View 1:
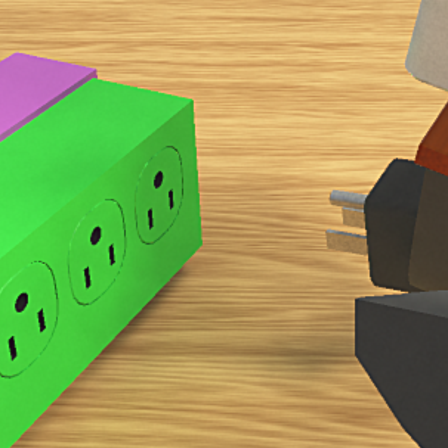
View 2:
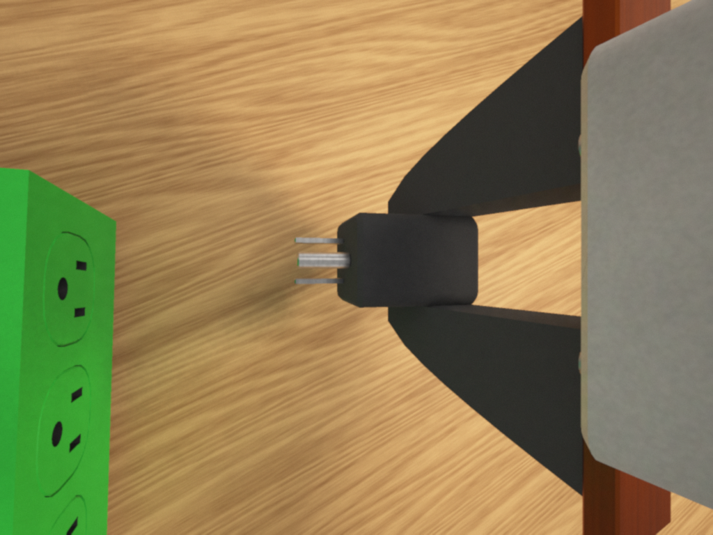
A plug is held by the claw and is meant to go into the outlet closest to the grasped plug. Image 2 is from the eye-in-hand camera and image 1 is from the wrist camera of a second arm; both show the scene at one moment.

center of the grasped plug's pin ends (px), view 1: (333,213)
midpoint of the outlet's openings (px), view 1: (159,195)
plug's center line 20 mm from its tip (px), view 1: (395,223)
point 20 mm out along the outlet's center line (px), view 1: (214,209)
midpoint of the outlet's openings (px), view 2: (72,288)
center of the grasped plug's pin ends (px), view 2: (295,260)
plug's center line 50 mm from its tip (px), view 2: (446,261)
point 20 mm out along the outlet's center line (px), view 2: (158,288)
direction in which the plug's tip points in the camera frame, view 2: [-0.97, 0.00, -0.24]
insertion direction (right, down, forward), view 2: [-0.95, -0.01, -0.32]
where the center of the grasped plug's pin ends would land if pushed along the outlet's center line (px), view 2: (67,256)
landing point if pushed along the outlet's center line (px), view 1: (171,172)
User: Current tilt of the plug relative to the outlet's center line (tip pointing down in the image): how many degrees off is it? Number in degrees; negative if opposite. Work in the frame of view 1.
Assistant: +4
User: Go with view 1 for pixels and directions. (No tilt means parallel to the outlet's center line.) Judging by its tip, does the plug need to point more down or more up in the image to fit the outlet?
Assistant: up
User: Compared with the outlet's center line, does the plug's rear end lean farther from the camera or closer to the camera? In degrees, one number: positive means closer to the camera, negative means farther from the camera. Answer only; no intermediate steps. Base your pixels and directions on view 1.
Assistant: +3
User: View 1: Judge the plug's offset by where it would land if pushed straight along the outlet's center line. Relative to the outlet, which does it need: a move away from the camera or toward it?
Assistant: toward
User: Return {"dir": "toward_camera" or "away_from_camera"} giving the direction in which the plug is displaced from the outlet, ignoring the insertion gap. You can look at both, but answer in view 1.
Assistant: {"dir": "away_from_camera"}
